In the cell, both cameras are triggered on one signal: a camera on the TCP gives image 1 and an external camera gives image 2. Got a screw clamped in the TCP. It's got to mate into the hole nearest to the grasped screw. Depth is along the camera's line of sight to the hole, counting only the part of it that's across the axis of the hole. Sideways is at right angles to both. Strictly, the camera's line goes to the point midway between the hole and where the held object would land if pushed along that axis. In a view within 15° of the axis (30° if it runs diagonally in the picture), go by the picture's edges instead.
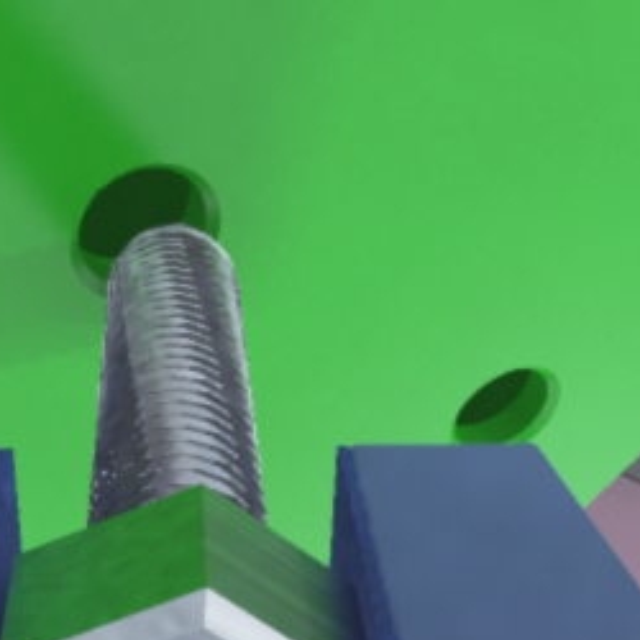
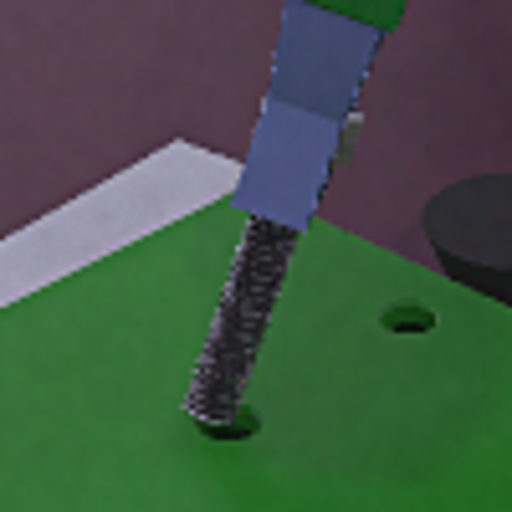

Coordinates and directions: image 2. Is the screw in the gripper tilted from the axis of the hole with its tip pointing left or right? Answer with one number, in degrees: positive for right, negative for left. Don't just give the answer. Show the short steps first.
Tip at (208, 415)
30 mm back along its center line: (263, 255)
If it were straight, that would be at (202, 265)
The difference has a component of 62.3 px right
At about 5.79 px/mm, that's 62.3 / 5.79 = 10.8 mm
Its rear end leans asin(10.8 / 30) = 21° that way, so its tip points left
So: -21
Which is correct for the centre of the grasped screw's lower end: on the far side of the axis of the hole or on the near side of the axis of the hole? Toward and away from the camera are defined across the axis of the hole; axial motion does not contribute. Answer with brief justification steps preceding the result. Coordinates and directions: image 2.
Image 2: tip at (208, 415), hole at (229, 421)
Image 1: tip at (174, 286), hole at (146, 235)
Let g be the gap along the axis, d the offset away from image 2's camera, and s the offset to the right in image 2
s ≈ -3.7 mm
In image 2 it looks 1.2 mm out along the axis: 0.83 g + 0.55 d = 1.2
In image 1 it looks 0.0 mm across the axis (right is positive): -0.97 d + 0.25 s = 0.0
Solving: g = 2.1 mm, d = -1.0 mm
So: near side
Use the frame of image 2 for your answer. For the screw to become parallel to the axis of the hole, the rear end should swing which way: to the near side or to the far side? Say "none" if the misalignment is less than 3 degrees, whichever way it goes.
near side
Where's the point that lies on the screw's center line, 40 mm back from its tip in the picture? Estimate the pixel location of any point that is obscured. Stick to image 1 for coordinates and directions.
(177, 548)
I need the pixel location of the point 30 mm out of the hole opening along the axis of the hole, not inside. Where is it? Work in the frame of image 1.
(299, 512)
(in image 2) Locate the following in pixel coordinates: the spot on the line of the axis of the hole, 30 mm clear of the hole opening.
(223, 272)
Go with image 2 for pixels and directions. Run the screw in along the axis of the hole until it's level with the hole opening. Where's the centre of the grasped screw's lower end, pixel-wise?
(208, 425)
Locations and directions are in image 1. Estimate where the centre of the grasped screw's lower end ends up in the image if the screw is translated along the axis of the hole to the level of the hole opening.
(165, 270)
